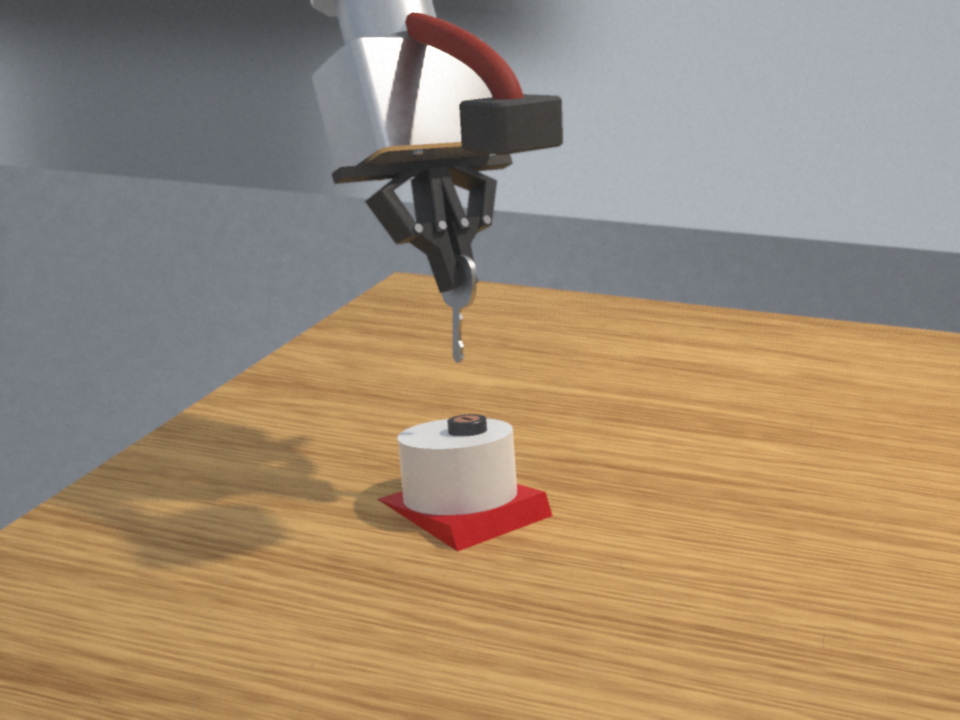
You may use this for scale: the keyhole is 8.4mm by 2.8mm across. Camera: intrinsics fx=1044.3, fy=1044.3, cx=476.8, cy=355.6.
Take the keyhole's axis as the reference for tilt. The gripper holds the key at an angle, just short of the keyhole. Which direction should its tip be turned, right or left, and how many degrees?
Right, 4 degrees
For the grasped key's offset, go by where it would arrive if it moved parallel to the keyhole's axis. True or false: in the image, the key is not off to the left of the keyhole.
False
